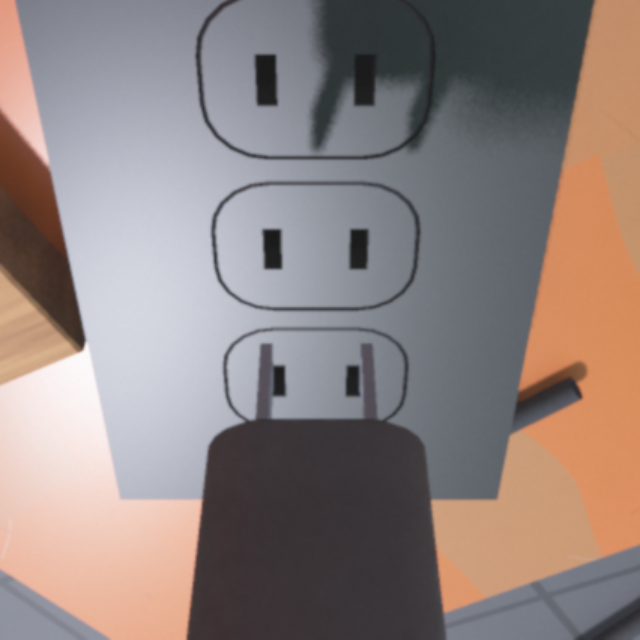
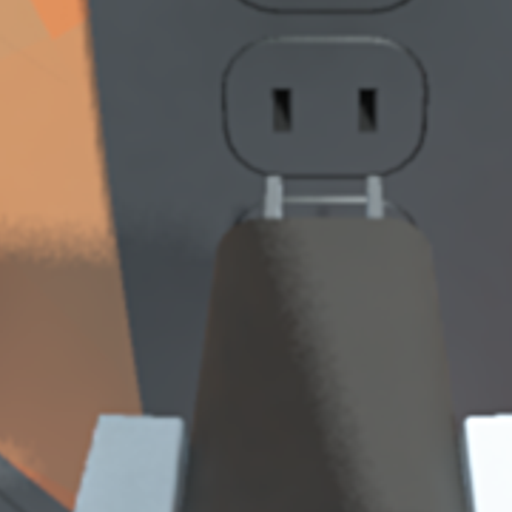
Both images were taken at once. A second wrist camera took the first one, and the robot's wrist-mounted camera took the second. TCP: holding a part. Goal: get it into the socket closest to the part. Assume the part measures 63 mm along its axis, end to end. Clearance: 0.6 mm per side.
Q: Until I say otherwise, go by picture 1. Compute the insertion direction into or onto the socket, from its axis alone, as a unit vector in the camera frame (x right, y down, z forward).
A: [0.00, -0.62, 0.78]
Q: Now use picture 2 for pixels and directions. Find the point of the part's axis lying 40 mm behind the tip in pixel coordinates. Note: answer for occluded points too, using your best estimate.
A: (324, 424)
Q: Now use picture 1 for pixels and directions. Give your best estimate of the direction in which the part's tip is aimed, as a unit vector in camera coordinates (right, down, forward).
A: [0.00, -0.62, 0.78]
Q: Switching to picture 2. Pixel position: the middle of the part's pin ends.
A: (323, 195)
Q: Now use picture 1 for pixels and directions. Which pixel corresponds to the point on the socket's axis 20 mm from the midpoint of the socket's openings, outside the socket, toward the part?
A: (315, 346)
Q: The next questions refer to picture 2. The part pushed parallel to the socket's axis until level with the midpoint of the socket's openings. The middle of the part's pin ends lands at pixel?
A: (323, 110)
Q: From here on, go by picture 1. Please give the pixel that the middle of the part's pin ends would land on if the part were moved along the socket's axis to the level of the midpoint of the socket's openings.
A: (316, 249)
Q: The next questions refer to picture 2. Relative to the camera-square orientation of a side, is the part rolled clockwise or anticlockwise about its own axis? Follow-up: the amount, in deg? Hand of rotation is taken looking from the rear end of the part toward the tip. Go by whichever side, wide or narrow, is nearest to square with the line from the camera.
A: 0°
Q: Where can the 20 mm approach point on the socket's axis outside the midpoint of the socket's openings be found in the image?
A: (324, 186)
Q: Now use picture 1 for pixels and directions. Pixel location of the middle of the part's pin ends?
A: (316, 358)
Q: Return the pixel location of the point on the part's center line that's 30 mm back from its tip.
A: (316, 567)
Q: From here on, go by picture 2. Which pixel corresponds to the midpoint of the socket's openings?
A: (324, 110)
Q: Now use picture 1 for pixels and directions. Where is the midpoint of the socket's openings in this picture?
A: (315, 249)
